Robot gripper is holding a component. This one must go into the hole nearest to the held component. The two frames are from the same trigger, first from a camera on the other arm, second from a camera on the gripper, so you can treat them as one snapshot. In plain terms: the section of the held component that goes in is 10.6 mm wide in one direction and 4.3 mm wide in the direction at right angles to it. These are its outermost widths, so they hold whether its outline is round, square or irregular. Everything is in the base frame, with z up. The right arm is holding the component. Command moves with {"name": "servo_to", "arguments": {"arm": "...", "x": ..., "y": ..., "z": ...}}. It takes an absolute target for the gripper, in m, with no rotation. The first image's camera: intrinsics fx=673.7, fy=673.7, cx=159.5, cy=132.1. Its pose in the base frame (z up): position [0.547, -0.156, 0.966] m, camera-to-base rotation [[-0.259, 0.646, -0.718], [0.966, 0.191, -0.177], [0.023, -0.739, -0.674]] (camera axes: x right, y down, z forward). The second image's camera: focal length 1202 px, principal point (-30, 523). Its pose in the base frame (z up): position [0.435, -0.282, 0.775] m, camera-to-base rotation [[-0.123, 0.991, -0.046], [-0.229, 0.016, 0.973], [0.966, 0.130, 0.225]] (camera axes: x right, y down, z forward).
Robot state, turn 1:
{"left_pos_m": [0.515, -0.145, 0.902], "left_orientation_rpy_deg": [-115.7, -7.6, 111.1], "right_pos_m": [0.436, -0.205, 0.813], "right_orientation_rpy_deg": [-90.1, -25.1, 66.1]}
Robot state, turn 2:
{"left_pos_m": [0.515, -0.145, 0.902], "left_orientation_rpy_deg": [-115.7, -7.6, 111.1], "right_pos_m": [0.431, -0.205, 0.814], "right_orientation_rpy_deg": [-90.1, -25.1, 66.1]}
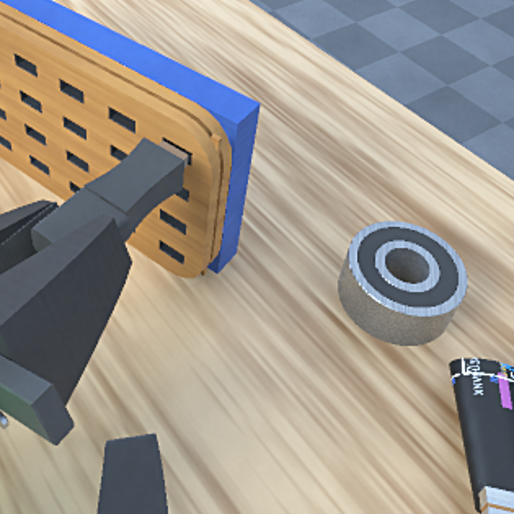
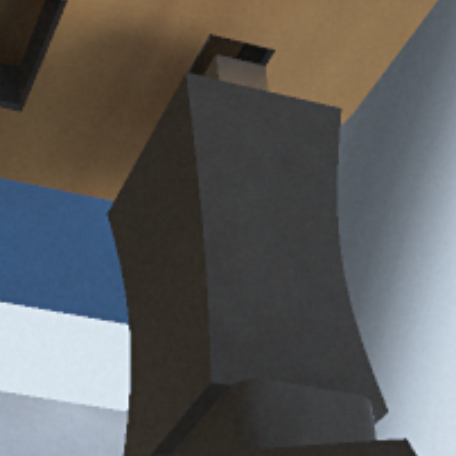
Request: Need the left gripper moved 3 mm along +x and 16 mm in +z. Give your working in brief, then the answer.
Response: Now at [0.515, -0.145, 0.902]
Move by [0.003, 0.000, 0.016]
x: 0.515 + 0.003 = 0.518
y: -0.145 + 0.000 = -0.145
z: 0.902 + 0.016 = 0.918
Answer: {"name": "servo_to", "arguments": {"arm": "left", "x": 0.518, "y": -0.145, "z": 0.918}}

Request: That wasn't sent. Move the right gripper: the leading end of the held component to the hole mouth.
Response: {"name": "servo_to", "arguments": {"arm": "right", "x": 0.430, "y": -0.205, "z": 0.814}}
